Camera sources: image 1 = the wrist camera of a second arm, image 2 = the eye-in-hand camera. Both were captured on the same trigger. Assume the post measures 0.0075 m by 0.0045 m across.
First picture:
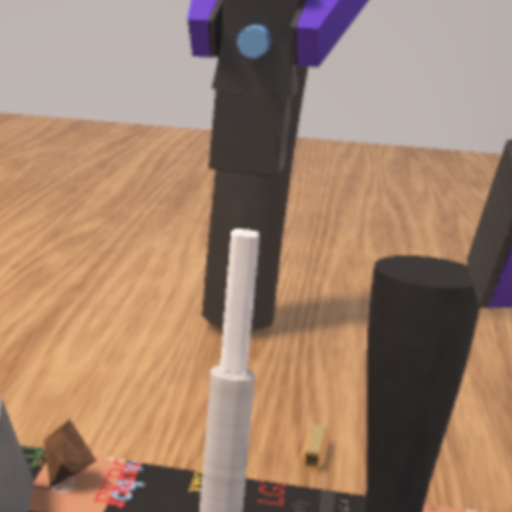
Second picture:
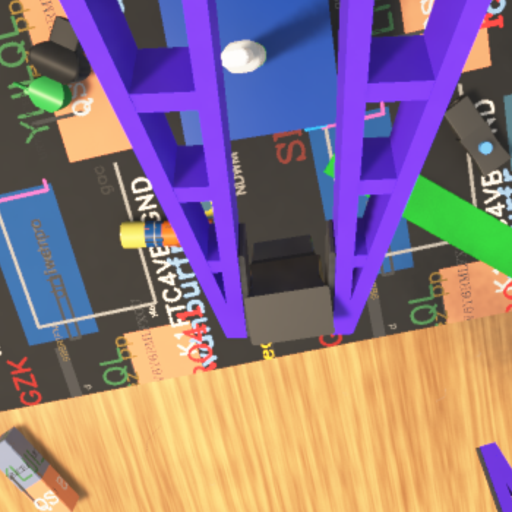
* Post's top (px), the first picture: [245, 232]
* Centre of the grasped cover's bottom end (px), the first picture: [246, 168]
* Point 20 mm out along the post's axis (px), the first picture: [252, 158]
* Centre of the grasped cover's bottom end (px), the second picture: [284, 261]
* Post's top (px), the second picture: [234, 57]
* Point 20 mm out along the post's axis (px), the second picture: [229, 58]
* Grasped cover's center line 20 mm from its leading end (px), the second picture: [287, 285]
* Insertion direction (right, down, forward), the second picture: [0.02, -0.35, 0.94]
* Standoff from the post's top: 27 mm
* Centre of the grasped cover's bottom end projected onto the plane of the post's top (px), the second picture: [284, 235]
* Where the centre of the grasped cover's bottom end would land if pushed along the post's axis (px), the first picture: [235, 288]
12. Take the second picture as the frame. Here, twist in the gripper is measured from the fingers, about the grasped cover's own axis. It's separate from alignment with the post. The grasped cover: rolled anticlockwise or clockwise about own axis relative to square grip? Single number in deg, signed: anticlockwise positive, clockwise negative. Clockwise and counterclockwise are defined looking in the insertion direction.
6
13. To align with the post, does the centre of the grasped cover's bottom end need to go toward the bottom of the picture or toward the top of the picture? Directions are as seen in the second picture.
Up
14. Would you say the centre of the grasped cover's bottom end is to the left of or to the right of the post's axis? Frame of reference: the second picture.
Right
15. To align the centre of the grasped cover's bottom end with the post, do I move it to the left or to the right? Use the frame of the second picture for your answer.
Left
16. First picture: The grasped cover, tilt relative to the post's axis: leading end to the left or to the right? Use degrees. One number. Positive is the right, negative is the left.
-1
